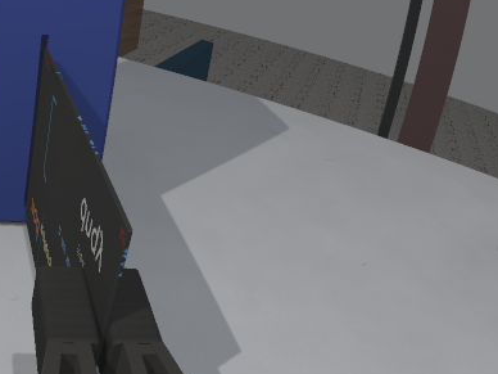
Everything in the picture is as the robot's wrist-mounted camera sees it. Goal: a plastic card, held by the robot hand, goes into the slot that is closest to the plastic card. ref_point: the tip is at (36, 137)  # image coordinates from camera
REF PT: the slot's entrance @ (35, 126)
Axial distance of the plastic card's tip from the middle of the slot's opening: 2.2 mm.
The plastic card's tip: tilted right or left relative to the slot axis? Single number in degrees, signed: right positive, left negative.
-1
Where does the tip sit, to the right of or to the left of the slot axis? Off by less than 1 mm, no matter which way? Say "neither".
neither
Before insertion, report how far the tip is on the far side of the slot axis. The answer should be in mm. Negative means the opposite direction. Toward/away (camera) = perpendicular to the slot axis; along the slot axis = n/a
+2
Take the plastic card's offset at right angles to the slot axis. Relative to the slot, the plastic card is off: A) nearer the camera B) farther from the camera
B
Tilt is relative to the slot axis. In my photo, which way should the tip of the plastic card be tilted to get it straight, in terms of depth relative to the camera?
Away from the camera
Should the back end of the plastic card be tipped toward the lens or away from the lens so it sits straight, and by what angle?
Toward the lens, 2°
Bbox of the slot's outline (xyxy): [23, 35, 48, 207]
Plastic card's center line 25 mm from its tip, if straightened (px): (45, 179)
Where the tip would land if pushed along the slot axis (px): (35, 134)
